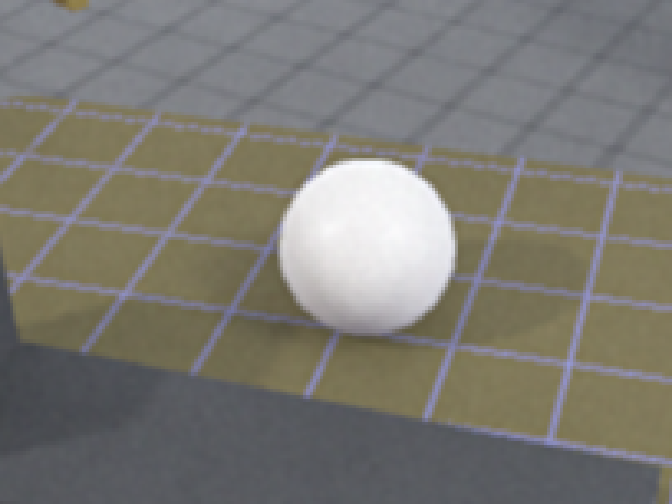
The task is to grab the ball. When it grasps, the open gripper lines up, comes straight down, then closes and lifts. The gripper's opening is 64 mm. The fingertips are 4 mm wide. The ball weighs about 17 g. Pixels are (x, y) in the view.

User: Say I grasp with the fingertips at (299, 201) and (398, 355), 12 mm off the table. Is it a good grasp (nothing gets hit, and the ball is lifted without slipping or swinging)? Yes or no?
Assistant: Yes
